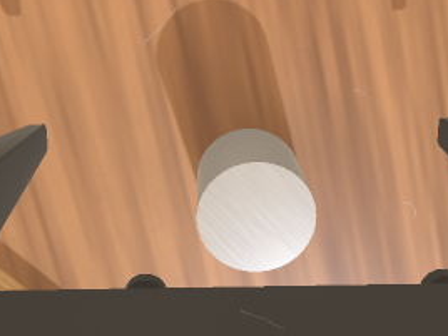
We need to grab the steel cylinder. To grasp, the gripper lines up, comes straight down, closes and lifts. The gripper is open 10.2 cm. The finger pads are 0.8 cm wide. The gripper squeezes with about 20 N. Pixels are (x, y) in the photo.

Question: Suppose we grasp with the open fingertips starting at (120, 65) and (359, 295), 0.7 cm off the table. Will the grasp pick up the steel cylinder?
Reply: Yes.
